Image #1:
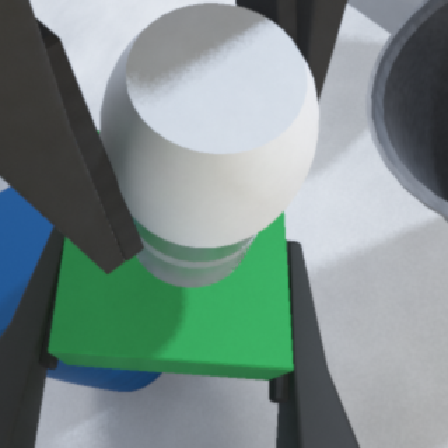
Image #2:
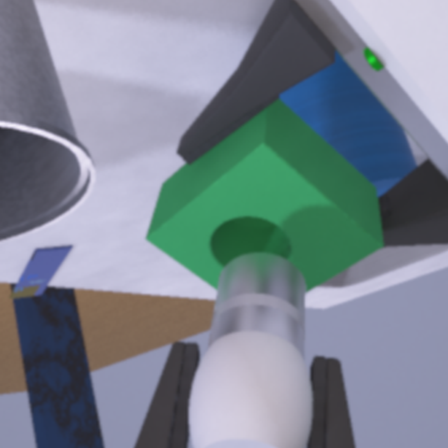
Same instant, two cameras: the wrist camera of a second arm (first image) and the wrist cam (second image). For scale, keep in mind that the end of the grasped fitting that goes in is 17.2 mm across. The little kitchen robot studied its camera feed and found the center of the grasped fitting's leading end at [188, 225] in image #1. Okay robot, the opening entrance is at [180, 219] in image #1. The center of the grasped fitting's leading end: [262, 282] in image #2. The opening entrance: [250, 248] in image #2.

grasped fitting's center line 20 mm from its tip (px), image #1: [199, 167]
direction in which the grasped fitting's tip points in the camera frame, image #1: [0.01, 0.51, 0.86]
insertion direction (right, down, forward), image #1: [0.01, 0.51, 0.86]
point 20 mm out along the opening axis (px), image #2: [242, 316]
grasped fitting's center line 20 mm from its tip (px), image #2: [254, 364]
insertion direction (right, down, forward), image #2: [0.11, -0.65, 0.75]
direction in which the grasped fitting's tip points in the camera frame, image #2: [0.11, -0.65, 0.75]
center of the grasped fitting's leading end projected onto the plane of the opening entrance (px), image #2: [266, 232]
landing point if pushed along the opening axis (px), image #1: [184, 254]
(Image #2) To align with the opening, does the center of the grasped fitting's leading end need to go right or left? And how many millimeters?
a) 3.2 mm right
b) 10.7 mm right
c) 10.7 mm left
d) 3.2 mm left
d
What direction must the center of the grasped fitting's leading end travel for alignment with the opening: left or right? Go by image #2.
left
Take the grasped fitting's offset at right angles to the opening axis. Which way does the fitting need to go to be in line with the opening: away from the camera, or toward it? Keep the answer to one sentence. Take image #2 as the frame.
It needs to go away from the camera.
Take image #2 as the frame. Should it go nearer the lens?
No
